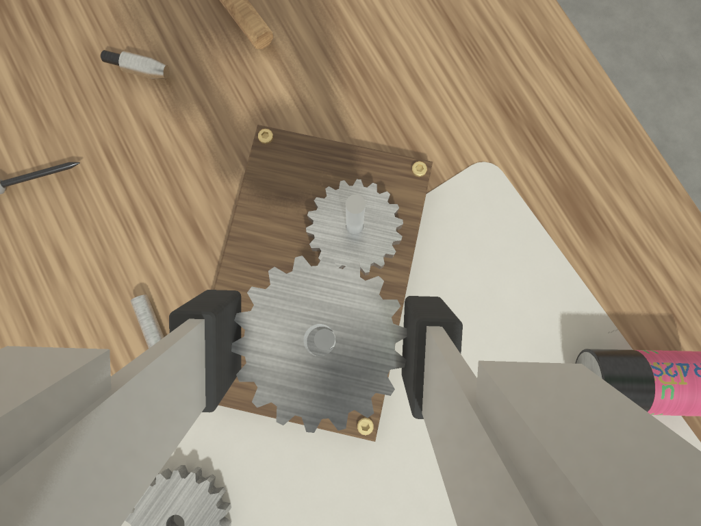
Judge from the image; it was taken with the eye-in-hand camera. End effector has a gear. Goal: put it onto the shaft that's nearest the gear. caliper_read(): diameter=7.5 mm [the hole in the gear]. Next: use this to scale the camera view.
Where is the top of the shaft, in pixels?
[324, 339]
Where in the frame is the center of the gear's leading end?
[321, 341]
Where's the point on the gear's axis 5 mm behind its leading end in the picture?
[320, 340]
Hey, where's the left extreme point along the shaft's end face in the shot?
[314, 339]
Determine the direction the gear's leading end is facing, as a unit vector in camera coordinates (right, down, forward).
[0.00, 0.20, 0.98]
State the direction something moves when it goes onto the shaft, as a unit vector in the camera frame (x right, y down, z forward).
[0.00, 0.16, 0.99]
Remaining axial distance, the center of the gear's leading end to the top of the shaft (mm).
Hard to tell from nearly end-on: roughly 40 to 58 mm. A side view would settle it.
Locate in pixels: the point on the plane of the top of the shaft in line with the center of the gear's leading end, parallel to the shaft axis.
[329, 341]
